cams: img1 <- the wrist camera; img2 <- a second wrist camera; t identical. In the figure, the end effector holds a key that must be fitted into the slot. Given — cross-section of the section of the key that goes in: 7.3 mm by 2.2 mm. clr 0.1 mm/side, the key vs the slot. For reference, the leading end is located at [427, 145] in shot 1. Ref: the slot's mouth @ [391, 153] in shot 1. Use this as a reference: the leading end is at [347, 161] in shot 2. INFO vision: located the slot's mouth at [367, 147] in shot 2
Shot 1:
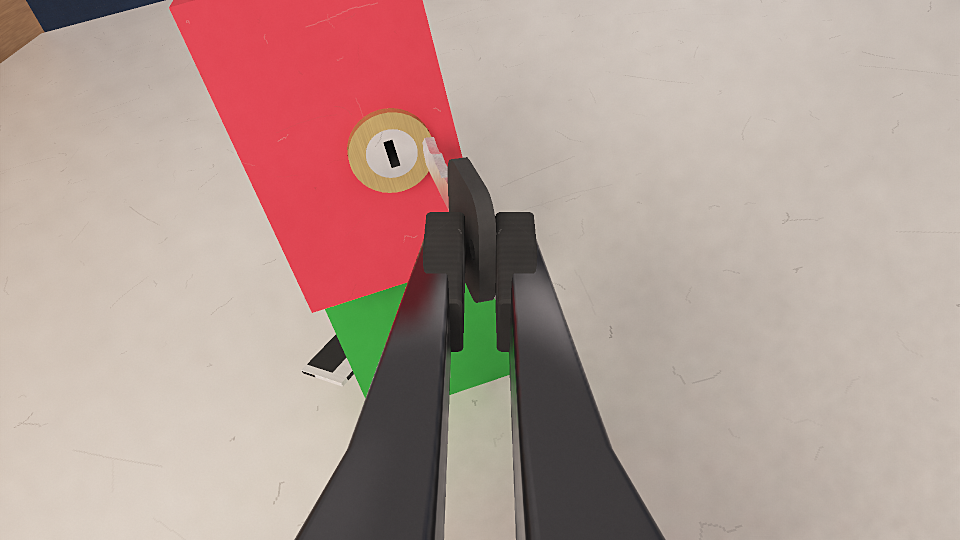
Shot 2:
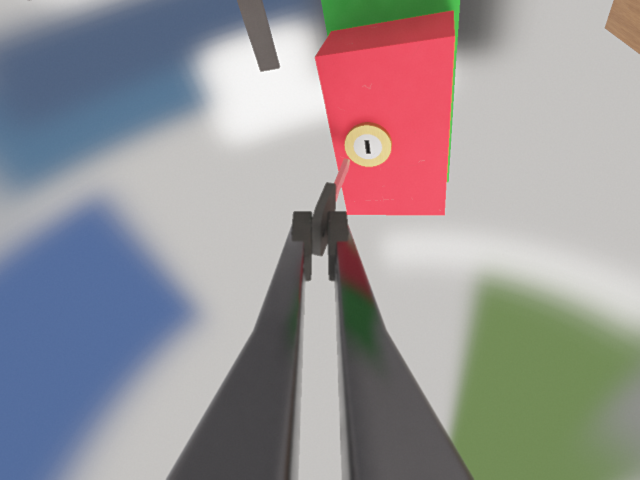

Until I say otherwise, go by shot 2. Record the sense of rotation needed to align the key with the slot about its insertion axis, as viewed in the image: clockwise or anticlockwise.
anticlockwise

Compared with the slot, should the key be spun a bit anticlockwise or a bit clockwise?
anticlockwise

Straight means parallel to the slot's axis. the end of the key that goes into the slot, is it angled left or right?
right

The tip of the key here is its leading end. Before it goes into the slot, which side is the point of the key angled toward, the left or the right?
It's angled toward the right.

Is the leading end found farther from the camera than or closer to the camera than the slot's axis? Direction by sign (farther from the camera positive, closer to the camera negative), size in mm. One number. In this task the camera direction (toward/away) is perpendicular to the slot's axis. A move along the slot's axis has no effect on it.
5.7

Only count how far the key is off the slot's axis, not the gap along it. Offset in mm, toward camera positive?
-5.7 mm

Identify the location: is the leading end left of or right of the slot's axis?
Left

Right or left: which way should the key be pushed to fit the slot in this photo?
It should be pushed to the right.

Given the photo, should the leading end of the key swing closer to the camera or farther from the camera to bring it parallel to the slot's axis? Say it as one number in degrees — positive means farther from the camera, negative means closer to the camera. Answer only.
-1
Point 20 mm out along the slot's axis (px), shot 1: [403, 188]
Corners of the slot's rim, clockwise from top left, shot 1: [383, 142], [392, 139], [400, 165], [391, 168]
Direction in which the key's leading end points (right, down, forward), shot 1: [-0.27, -0.55, 0.79]
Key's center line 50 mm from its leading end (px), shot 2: [318, 235]
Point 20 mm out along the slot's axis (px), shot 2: [360, 172]
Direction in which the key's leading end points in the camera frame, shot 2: [0.27, -0.70, 0.66]
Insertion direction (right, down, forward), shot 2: [0.24, -0.72, 0.65]
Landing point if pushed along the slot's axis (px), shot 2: [350, 152]
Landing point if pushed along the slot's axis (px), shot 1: [422, 134]

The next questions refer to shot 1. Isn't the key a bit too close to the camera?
Yes

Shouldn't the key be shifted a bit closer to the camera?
No
